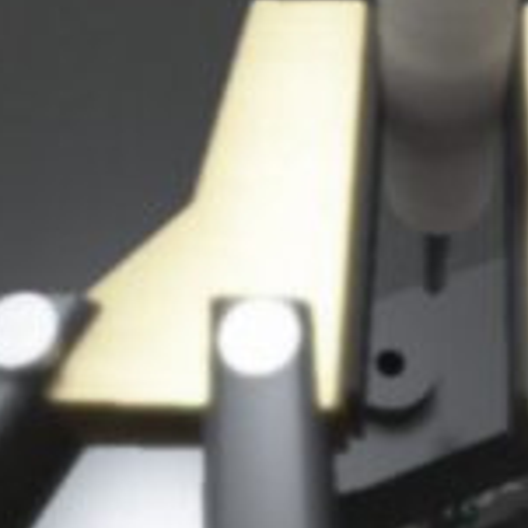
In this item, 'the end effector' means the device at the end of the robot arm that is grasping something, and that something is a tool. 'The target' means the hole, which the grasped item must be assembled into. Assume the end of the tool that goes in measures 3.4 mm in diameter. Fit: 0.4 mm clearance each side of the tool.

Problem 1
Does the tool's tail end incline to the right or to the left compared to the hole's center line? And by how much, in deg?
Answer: Left, 3.3°
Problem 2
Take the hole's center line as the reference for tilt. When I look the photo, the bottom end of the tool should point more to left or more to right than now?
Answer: left
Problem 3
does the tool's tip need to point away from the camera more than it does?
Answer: no
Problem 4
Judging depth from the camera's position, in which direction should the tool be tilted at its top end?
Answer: Away from the camera's position
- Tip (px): (433, 295)
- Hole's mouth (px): (390, 363)
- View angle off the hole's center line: 25.8°
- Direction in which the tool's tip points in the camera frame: [-0.01, 0.54, 0.84]
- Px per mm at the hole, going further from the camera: 7.0
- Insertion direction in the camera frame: [-0.09, 0.66, 0.74]
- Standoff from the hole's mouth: 2.00 cm
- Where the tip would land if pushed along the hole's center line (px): (418, 368)
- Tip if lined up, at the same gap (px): (401, 289)
